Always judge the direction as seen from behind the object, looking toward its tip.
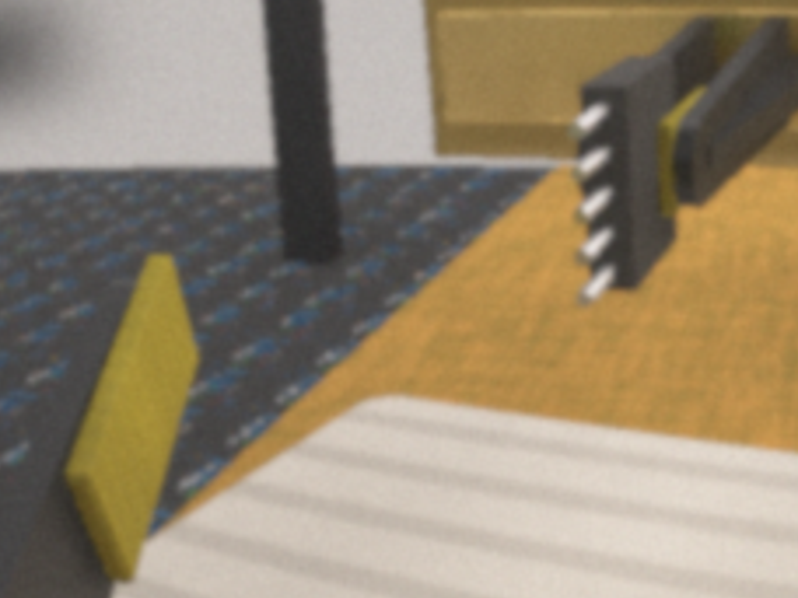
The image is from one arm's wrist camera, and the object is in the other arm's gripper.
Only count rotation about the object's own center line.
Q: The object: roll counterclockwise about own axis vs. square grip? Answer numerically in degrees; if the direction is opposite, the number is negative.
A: 0
